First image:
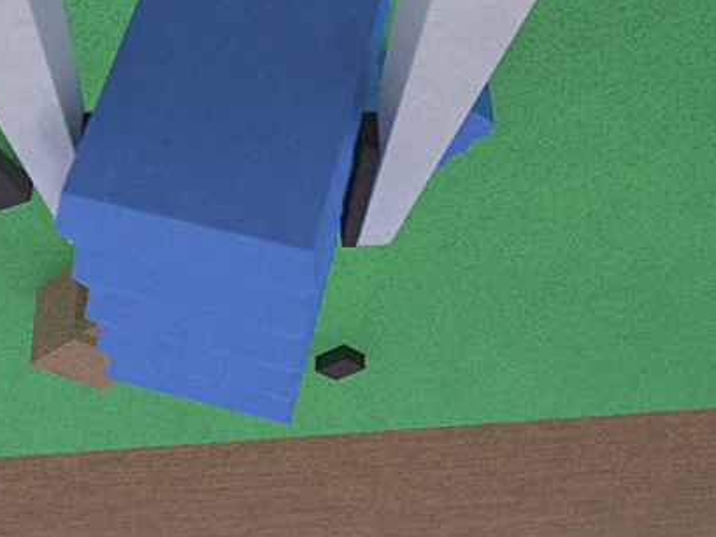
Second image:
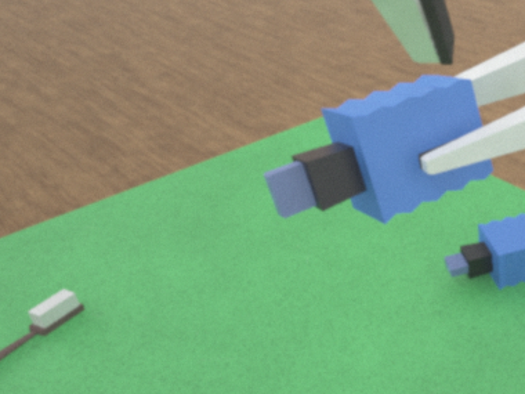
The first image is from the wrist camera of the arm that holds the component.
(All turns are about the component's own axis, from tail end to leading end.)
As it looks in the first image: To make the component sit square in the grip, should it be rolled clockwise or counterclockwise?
Counterclockwise
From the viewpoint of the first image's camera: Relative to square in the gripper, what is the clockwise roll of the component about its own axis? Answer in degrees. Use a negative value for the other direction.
15
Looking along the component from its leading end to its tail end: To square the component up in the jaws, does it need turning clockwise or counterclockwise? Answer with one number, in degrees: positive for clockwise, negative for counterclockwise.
15
